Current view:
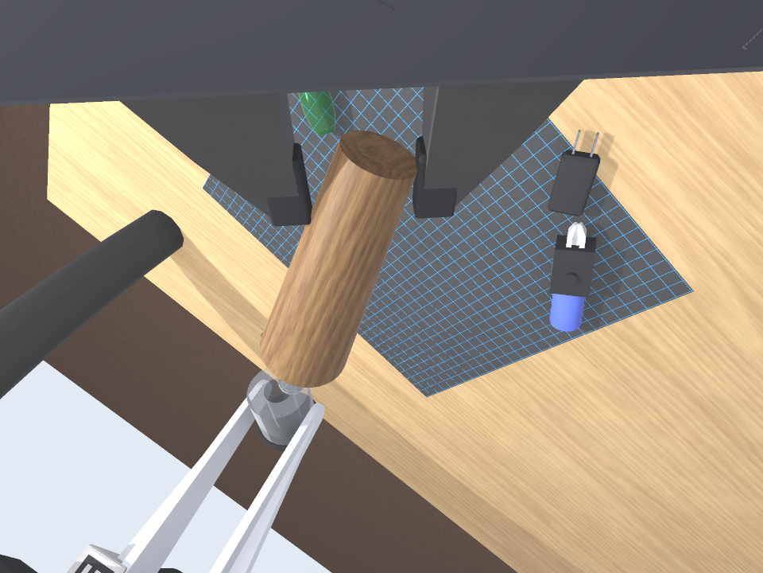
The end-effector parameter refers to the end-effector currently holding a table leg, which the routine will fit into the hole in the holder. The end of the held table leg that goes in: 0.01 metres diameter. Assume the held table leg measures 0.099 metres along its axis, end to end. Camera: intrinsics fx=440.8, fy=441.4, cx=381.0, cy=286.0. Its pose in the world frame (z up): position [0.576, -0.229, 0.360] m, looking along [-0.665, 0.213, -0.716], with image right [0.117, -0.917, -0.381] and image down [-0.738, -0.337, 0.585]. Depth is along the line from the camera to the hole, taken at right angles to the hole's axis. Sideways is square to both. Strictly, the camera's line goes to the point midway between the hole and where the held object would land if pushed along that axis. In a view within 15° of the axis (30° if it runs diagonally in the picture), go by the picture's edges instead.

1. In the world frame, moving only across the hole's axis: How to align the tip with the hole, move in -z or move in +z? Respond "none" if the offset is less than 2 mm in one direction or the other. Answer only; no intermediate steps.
none

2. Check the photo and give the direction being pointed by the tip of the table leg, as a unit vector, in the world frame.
[-0.97, 0.23, 0.03]

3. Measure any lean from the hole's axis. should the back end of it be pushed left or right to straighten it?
left

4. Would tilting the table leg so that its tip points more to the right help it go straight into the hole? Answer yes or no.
yes

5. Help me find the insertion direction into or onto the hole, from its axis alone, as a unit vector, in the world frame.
[-0.99, -0.09, -0.13]

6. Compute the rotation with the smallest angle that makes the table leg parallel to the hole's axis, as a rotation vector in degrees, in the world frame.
[-2, -9, 18]

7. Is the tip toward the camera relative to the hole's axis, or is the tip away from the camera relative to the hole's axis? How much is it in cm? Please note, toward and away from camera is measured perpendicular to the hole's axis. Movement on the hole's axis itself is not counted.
toward, 0.78 cm

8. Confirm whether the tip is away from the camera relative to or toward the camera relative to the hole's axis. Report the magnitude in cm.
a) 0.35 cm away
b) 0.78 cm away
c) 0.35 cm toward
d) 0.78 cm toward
d
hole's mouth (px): (277, 389)
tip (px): (291, 383)
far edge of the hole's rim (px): (274, 378)
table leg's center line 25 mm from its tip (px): (305, 345)
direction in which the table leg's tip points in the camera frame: [-0.33, 0.66, 0.67]
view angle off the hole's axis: 33 degrees
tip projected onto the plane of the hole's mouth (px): (296, 400)
